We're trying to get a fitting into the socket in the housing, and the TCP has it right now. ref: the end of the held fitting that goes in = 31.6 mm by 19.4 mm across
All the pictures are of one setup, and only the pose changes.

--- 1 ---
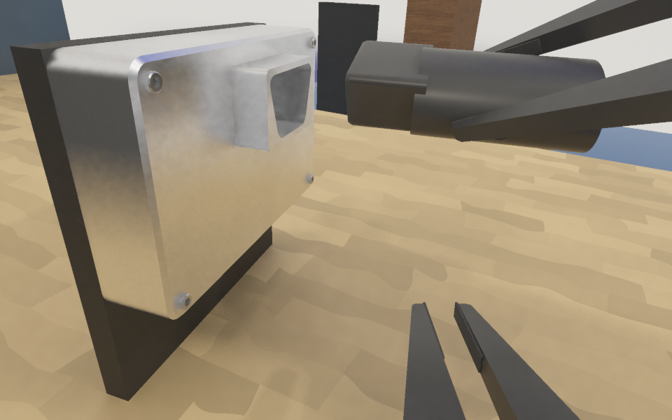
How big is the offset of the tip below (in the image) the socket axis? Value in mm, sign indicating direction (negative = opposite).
-7.2
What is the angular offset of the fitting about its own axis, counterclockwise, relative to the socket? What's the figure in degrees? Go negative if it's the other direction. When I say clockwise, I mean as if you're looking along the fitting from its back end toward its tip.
14
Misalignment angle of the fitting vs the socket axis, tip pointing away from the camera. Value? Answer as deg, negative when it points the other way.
-6
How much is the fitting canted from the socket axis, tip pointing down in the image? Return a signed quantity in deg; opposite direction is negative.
1
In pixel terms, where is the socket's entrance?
(292, 100)
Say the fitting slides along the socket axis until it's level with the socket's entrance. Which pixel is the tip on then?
(298, 79)
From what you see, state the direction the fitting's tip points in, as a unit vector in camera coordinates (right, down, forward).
[-0.97, -0.14, 0.18]

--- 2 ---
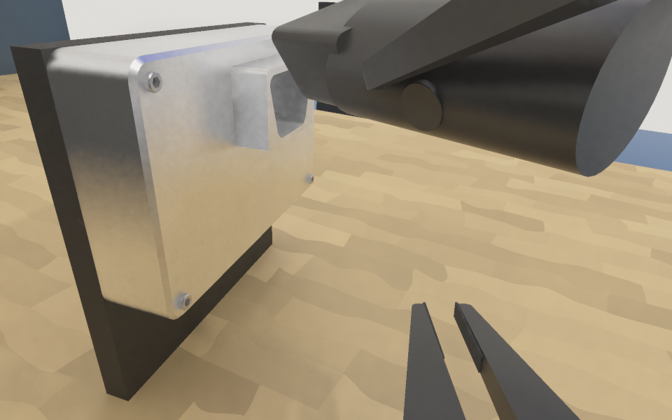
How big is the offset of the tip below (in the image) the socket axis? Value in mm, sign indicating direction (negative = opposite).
-15.1
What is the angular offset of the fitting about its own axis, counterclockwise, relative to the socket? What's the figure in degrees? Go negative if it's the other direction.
15
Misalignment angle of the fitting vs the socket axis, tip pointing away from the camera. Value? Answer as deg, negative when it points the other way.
29
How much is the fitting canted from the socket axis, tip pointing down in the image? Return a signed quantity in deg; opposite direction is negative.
-3
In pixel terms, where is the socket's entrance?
(292, 100)
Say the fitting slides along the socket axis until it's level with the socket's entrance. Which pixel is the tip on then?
(257, 43)
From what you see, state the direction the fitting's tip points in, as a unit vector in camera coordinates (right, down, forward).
[-0.67, -0.33, 0.67]

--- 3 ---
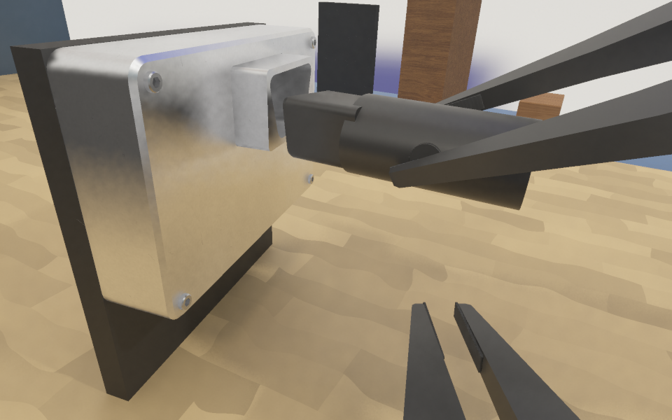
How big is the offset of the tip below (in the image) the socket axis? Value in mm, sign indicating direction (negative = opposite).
6.5
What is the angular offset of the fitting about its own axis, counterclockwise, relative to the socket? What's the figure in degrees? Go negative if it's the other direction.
-6
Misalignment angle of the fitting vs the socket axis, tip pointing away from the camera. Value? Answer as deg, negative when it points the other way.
6
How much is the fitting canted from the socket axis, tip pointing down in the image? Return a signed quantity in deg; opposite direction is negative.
-3
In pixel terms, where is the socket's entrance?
(292, 100)
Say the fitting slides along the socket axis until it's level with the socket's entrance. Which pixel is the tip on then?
(288, 120)
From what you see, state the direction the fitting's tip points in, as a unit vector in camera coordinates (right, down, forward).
[-0.91, -0.23, 0.34]

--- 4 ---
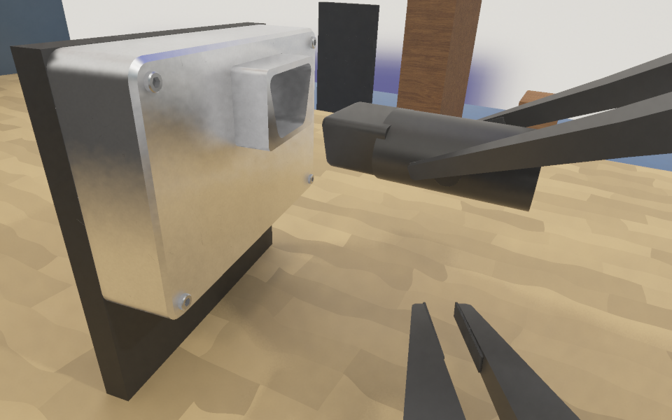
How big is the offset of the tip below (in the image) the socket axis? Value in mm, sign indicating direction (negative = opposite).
9.2
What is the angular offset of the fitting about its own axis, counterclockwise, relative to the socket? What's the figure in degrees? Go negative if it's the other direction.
0
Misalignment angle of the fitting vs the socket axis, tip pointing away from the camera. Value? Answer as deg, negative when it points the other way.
7
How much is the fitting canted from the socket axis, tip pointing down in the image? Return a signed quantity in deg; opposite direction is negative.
-2
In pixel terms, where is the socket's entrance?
(292, 100)
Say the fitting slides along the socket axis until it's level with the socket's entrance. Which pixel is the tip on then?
(311, 130)
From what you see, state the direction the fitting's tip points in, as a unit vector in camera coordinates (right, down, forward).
[-0.90, -0.23, 0.38]

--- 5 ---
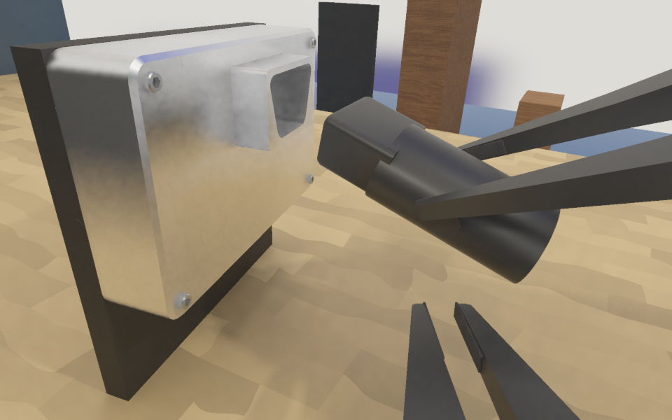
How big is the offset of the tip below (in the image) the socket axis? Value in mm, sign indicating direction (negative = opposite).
7.5
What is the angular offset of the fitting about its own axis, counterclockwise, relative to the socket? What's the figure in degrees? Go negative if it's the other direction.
3
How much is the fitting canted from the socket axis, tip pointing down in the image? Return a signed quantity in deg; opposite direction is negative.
-20
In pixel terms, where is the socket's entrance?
(292, 100)
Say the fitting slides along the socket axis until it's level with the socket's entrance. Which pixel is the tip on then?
(292, 123)
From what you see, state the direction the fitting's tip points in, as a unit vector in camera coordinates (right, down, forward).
[-0.83, -0.51, 0.21]

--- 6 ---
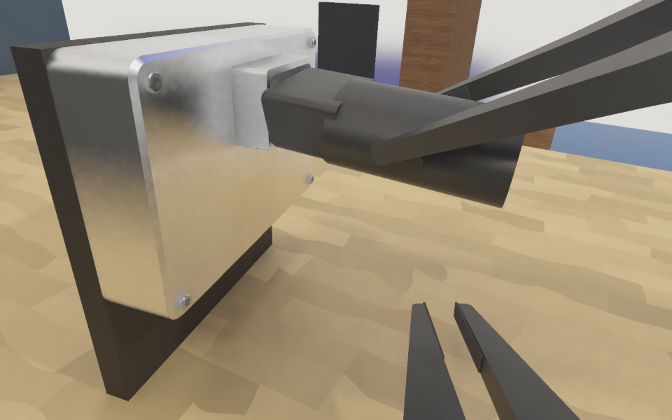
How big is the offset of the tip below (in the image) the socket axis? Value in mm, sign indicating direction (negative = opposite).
2.4
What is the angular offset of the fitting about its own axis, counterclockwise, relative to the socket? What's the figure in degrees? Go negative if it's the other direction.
6
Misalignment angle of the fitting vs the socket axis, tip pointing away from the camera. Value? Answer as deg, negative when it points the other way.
3
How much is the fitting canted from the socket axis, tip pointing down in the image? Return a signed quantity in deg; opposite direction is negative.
-5
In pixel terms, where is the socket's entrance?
(292, 100)
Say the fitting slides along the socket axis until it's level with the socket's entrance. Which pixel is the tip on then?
(282, 107)
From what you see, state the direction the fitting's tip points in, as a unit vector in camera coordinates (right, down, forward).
[-0.92, -0.27, 0.30]

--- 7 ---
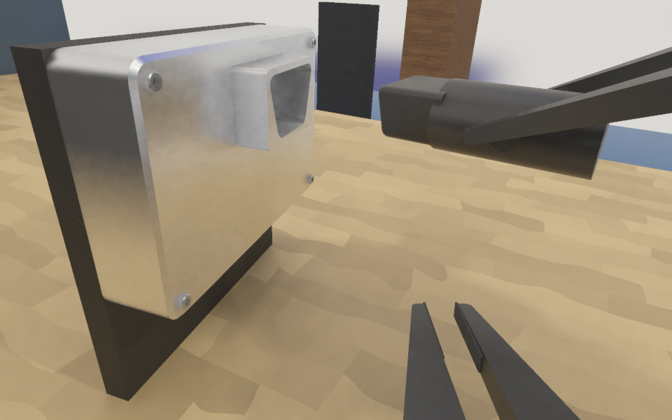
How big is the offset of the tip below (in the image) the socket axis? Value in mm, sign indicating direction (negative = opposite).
-2.5
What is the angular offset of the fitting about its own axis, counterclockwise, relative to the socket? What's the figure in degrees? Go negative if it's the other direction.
1
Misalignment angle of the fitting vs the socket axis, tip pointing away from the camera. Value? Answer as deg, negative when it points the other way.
15
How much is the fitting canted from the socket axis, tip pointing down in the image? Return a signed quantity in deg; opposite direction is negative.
-2
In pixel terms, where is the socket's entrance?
(292, 100)
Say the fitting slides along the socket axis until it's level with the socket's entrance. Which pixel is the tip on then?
(323, 97)
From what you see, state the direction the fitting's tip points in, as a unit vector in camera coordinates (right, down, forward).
[-0.83, -0.26, 0.49]

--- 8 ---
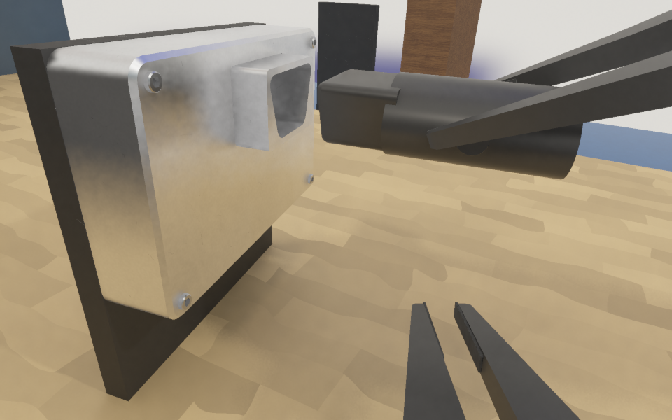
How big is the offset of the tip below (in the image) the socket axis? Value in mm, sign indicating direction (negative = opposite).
0.0
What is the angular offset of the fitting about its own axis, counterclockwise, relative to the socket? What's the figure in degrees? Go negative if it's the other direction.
0
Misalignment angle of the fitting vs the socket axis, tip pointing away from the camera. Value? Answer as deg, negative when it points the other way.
0
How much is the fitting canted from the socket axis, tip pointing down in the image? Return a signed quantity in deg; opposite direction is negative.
0
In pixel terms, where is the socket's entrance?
(292, 100)
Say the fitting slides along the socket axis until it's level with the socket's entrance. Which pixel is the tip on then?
(292, 100)
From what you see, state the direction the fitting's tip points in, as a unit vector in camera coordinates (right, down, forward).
[-0.95, -0.18, 0.27]
